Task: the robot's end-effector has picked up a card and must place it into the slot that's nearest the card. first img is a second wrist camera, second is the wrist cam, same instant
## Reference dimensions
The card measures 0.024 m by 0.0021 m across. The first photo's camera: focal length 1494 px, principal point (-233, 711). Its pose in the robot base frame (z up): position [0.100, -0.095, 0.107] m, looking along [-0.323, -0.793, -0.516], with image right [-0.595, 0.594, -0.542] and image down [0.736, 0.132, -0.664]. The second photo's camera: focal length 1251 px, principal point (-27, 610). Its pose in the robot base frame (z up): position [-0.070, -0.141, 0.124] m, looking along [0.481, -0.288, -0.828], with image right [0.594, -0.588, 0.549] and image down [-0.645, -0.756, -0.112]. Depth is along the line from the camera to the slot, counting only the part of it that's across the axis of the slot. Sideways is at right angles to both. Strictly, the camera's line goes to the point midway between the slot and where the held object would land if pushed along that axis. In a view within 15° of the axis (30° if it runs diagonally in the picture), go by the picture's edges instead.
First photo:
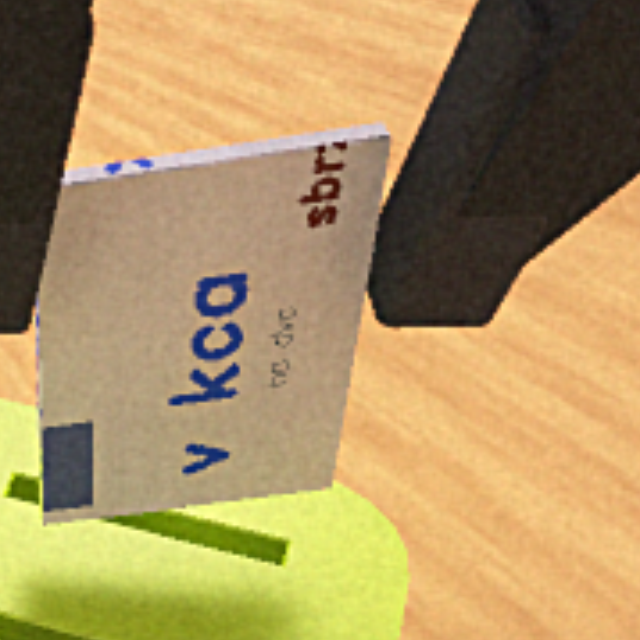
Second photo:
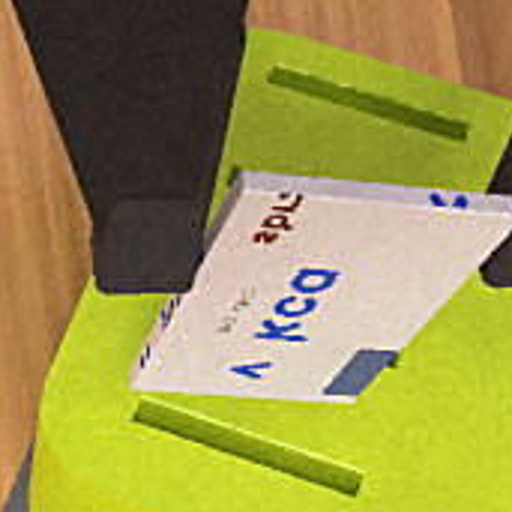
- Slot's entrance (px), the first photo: (144, 517)
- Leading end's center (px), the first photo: (183, 500)
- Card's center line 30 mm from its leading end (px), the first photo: (207, 181)
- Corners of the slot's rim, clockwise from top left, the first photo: (14, 473), (288, 541), (282, 564), (5, 494)
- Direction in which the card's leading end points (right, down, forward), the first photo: [0.15, 0.65, 0.75]
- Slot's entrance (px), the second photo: (247, 445)
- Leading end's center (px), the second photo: (240, 388)
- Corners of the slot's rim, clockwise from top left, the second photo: (142, 396), (364, 472), (356, 496), (133, 419)
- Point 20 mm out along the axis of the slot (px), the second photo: (296, 337)
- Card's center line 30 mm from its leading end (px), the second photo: (373, 208)
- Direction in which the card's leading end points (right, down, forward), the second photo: [-0.16, 0.32, 0.93]
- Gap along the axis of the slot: 5.5 mm
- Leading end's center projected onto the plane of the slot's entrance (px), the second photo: (229, 416)
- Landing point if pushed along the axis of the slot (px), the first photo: (170, 546)
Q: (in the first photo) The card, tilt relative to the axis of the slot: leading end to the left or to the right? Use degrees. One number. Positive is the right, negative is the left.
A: +9
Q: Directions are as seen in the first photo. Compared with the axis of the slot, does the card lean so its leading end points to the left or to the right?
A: Right
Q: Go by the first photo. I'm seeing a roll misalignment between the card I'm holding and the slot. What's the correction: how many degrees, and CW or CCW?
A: 23° CW
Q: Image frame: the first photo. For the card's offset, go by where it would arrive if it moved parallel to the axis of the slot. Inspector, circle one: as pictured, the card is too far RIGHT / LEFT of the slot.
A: Right
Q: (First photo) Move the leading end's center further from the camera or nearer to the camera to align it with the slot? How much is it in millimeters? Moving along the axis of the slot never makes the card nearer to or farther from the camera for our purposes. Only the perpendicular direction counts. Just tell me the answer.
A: Further, 2.8 mm
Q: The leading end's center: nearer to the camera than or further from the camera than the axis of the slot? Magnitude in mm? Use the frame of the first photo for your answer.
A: Nearer, 2.8 mm
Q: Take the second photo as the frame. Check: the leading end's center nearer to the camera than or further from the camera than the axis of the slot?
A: Further
